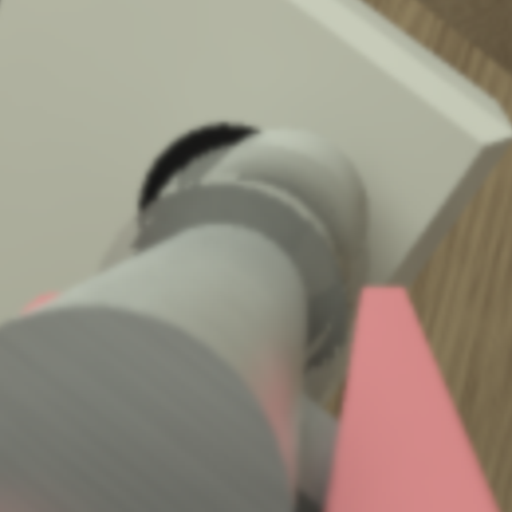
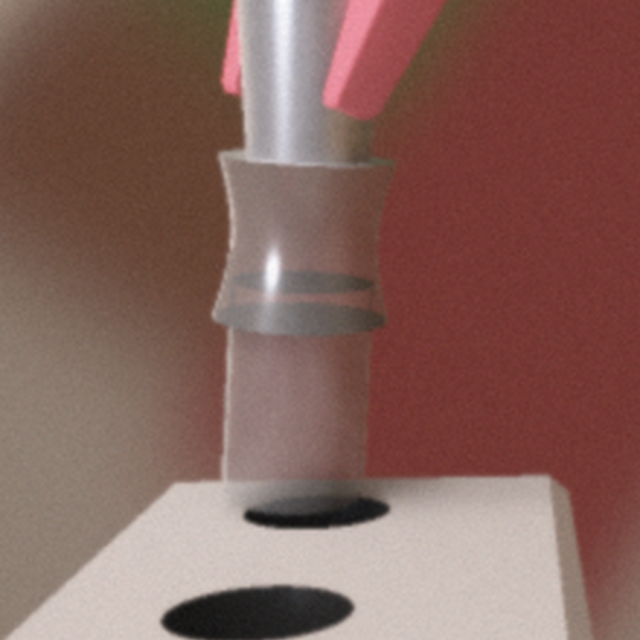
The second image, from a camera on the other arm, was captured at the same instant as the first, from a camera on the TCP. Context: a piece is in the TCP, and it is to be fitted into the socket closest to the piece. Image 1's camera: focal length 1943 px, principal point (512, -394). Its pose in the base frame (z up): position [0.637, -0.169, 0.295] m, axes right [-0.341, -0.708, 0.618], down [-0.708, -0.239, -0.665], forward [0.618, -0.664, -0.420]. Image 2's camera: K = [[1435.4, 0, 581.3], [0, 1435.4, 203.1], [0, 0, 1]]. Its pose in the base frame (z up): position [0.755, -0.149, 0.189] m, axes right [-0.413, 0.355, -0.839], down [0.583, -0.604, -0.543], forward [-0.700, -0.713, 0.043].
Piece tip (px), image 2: (293, 493)
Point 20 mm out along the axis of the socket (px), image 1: (206, 276)
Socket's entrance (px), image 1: (223, 210)
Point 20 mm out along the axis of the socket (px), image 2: (314, 264)
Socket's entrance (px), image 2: (317, 511)
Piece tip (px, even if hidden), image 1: (286, 212)
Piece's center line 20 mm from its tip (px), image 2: (304, 255)
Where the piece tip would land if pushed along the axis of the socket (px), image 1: (286, 210)
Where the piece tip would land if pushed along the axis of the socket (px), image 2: (293, 502)

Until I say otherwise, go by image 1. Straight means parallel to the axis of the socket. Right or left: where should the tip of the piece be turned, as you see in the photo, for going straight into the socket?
left

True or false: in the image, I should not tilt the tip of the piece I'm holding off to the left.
False
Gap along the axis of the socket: 0.8 mm
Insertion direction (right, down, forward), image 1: [-0.09, 0.11, 0.99]

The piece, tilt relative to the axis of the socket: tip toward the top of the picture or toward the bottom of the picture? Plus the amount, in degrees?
0°
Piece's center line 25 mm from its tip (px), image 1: (227, 302)

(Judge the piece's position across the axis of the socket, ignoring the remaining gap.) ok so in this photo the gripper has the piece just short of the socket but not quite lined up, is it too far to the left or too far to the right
too far to the right

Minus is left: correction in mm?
-4.3 mm
